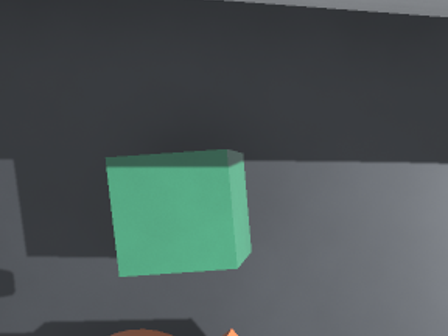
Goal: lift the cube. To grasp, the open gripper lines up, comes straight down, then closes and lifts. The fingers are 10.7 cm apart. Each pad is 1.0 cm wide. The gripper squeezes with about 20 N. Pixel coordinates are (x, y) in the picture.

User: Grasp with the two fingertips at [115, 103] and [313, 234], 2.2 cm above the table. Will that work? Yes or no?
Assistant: No
